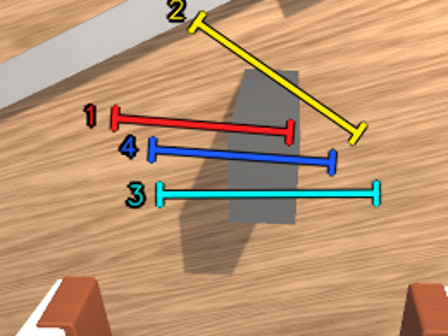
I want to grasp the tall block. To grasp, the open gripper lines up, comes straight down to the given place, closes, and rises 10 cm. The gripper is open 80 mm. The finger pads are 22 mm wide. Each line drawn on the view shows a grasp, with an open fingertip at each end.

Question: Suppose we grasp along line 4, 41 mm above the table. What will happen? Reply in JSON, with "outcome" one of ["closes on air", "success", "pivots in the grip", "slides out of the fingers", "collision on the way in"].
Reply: {"outcome": "success"}
